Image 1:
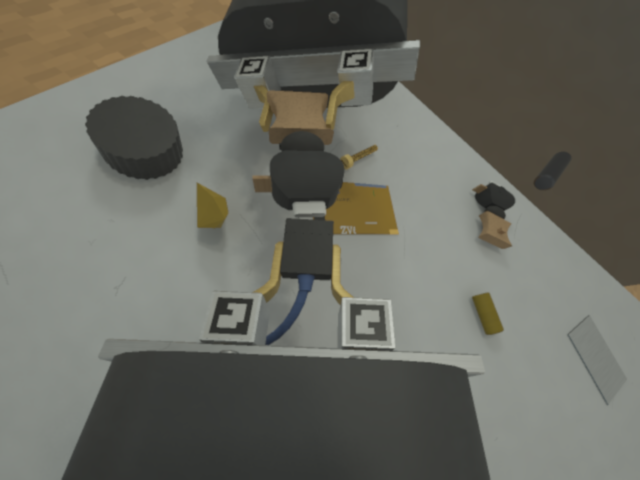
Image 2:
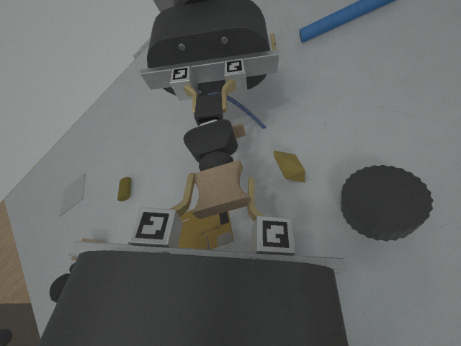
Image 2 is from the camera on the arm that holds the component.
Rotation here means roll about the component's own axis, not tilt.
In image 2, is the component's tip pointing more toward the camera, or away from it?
away

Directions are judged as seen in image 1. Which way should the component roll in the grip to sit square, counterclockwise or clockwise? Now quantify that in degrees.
counterclockwise, 17.2 degrees

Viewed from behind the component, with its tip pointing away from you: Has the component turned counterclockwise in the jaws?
yes

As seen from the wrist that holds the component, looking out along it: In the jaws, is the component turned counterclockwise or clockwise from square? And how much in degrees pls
counterclockwise, 17.2 degrees
